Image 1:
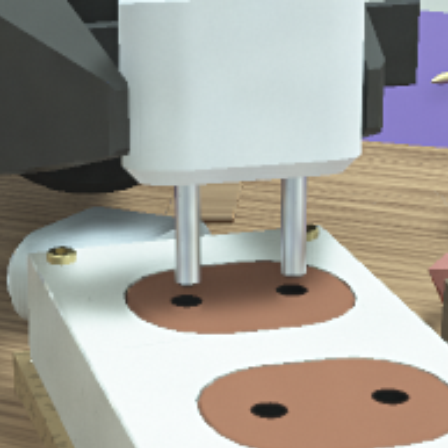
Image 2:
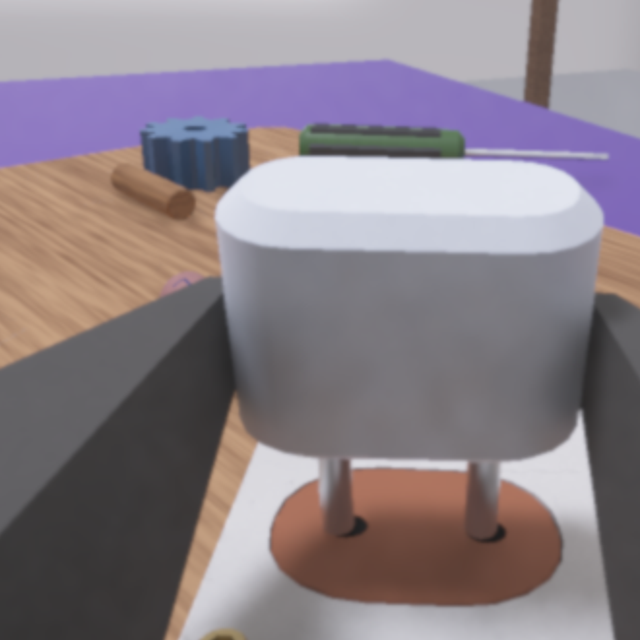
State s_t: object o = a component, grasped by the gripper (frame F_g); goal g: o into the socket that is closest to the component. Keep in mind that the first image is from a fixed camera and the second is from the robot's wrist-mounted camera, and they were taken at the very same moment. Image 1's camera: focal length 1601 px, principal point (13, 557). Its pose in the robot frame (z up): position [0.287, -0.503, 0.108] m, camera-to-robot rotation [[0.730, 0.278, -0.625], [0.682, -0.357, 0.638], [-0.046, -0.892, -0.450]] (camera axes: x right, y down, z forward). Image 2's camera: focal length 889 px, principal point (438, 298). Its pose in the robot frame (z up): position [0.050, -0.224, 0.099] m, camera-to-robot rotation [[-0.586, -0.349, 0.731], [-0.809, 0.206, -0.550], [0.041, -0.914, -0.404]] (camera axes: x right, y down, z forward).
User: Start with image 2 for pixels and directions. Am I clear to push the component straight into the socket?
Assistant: No. Tilt the component's tail end 11 deg away from the camera, pivoting on its tip. Shift the component 1.1 mm right and 2.5 mm away from the camera. Then push it straight in.

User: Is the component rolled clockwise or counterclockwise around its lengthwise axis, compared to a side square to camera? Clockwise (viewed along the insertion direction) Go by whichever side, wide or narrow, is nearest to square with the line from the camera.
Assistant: Clockwise

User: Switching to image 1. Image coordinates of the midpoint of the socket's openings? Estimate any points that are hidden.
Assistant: (239, 295)

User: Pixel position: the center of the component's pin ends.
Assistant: (241, 280)

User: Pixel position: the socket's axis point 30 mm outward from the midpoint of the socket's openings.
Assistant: (246, 123)

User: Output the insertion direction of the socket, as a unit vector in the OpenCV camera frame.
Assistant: [0.03, 0.86, 0.51]

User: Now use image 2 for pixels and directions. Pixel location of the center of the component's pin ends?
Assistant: (409, 527)

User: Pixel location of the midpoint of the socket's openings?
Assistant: (416, 528)

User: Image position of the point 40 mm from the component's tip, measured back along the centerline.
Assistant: (410, 263)

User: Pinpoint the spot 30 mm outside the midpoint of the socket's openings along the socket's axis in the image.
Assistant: (425, 324)

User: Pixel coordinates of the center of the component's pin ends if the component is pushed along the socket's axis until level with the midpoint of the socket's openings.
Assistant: (408, 538)

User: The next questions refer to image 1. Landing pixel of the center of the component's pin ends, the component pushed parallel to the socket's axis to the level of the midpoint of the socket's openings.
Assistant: (240, 289)

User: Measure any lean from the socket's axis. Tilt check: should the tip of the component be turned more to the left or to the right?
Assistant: left
